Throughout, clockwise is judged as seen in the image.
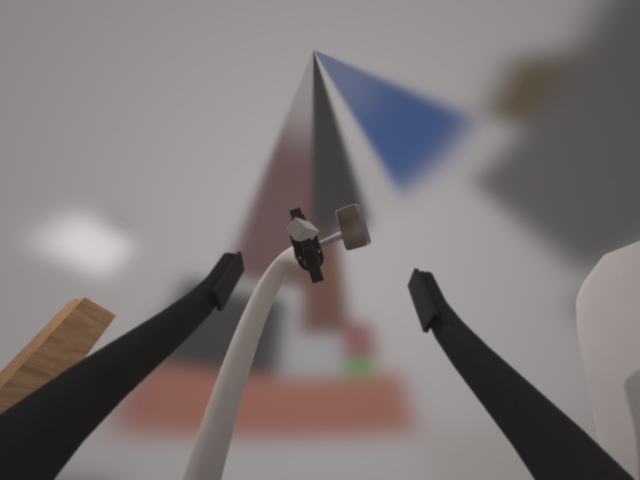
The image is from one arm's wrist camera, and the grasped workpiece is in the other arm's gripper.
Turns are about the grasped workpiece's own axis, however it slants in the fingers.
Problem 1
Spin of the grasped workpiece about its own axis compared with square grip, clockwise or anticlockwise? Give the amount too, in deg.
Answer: Anticlockwise, 28°
